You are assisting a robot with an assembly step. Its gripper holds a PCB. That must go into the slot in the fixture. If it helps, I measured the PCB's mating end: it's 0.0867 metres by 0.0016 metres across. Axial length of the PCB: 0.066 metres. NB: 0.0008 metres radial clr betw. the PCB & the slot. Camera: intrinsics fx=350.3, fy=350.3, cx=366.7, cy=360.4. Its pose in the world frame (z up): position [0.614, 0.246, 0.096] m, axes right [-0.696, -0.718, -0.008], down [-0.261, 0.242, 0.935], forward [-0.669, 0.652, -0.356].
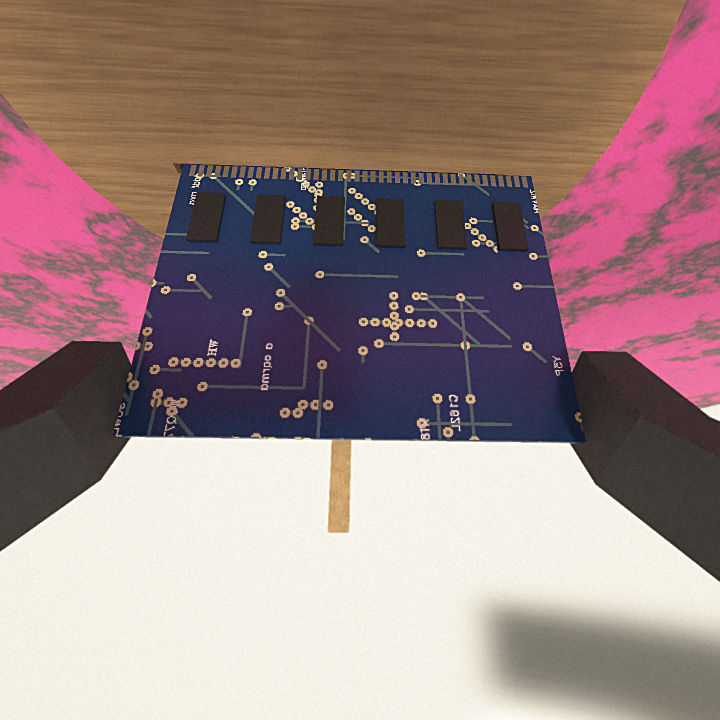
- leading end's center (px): (359, 172)
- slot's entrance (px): (340, 174)
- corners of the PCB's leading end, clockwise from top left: (192, 163), (523, 175), (520, 180), (194, 169)
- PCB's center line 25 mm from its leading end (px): (357, 254)
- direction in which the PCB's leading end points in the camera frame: [0.01, -0.94, 0.35]
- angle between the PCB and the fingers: 34 degrees
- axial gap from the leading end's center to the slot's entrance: 5.6 mm
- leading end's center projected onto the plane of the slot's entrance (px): (360, 156)
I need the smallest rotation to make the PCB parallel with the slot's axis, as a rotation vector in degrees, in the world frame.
[0, 0, 0]
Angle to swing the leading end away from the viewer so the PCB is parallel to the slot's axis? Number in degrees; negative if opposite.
0
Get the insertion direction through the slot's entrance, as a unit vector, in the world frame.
[0.00, 0.00, -1.00]
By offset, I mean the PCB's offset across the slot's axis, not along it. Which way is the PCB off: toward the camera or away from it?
Toward the camera, 5.8 mm.
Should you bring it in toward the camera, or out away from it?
Out away from it
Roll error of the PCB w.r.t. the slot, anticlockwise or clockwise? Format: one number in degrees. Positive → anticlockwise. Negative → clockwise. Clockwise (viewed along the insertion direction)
0
